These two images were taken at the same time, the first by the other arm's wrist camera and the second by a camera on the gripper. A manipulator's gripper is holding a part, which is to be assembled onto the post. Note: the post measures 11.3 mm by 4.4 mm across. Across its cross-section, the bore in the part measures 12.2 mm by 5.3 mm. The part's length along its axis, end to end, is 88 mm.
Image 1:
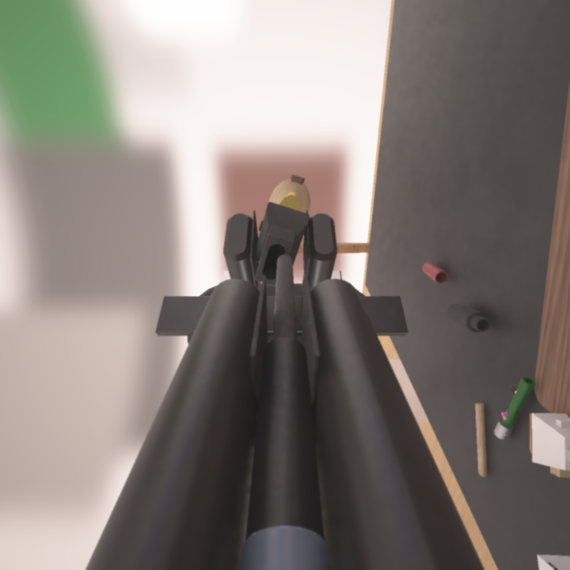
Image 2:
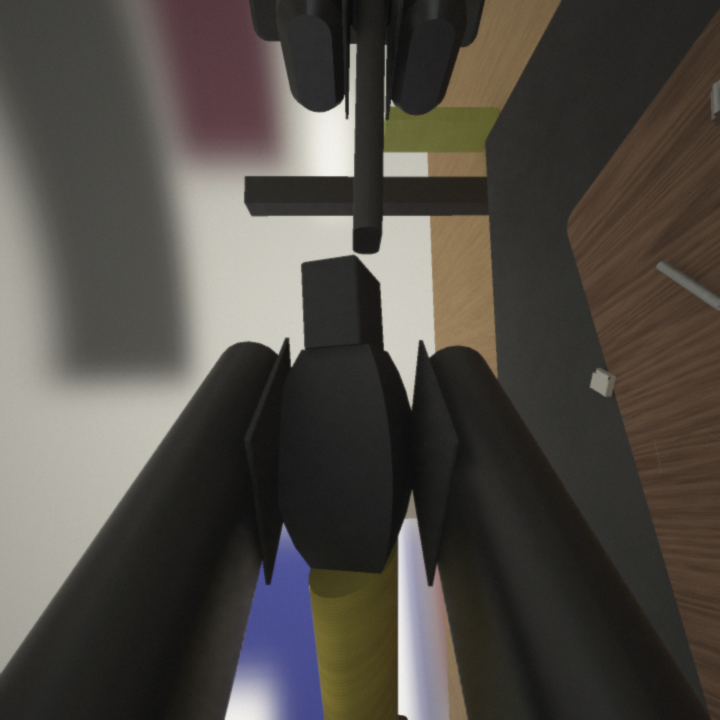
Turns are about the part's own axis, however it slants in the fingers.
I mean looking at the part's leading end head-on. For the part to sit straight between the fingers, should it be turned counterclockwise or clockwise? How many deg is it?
Counterclockwise, 17°
